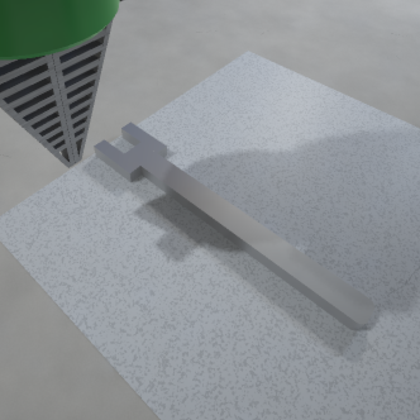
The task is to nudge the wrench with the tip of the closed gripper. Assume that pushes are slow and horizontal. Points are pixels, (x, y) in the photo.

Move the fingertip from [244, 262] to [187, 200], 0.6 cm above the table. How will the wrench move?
It slides along with almost no turn.
